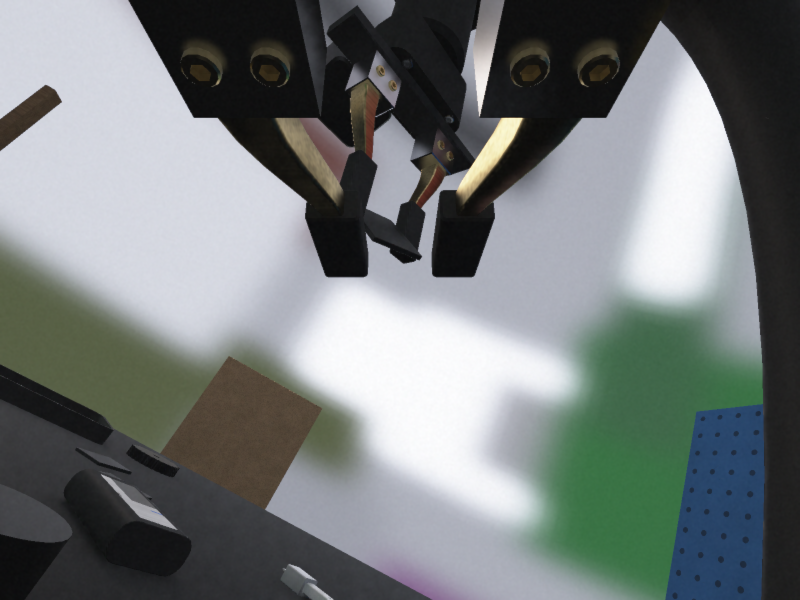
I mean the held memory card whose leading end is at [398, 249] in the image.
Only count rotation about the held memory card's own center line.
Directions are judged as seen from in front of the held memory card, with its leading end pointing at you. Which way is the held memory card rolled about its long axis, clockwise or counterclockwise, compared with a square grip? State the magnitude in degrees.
Counterclockwise, 14 degrees
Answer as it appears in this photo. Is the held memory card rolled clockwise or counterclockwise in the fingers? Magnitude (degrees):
Counterclockwise, 14 degrees
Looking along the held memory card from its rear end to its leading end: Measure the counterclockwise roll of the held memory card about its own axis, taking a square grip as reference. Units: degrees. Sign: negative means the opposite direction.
-14
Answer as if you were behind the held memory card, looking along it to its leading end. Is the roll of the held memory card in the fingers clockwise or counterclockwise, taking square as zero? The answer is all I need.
Clockwise
